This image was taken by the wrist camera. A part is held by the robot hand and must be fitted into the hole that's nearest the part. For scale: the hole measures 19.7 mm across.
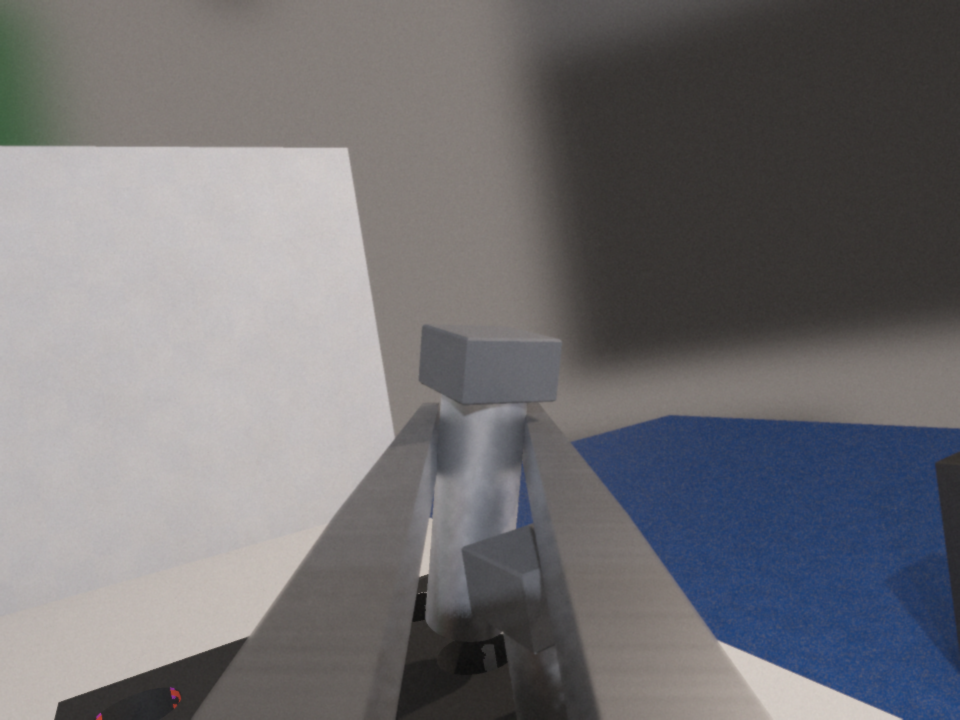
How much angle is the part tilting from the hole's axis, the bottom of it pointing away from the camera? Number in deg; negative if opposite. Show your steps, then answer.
If it were straight, the part would be seen about 66° from end-on
It's seen about 59° from end-on
Its top leans 66 - 59 = 7° closer to the camera, so its bottom points farther from the camera
So: 7
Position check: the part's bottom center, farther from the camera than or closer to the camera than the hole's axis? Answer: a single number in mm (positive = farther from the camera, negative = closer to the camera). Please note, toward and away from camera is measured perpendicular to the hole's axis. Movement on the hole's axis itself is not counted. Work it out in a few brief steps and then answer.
Bottom at [466, 617], hole at [477, 652]
Gap along the axis ≈ 10.7 mm
Pushed straight in, it lands at [473, 662]
Its miss has a component of 8.8 px closer to the camera
Scale that way ≈ 2.1 px/mm
Offset = 8.8 / 2.1 = 4.2 mm
So: -4.2
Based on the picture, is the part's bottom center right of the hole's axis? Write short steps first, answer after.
Bottom at [466, 617], hole at [477, 652]
Gap along the axis ≈ 10.7 mm
Pushed straight in, it lands at [473, 662]
Its miss has a component of 5.7 px left
Scale that way ≈ 4.25 px/mm
Offset = 5.7 / 4.25 = 1.3 mm
So: No
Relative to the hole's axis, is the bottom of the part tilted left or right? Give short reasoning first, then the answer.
Bottom at [466, 617]
50 mm back along its center line: [483, 407]
If it were straight, that would be at [432, 405]
The difference has a component of 49.5 px right
At about 4.45 px/mm, that's 49.5 / 4.45 = 11.1 mm
Its top leans asin(11.1 / 50) = 13° that way, so its bottom points left
So: Left
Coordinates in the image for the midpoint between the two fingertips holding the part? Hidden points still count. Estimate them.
[480, 426]
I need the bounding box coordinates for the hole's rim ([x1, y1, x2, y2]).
[437, 632, 517, 674]
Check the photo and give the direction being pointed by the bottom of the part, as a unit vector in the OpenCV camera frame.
[-0.08, 0.99, 0.15]
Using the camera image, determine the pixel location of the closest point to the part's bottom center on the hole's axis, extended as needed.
[470, 609]
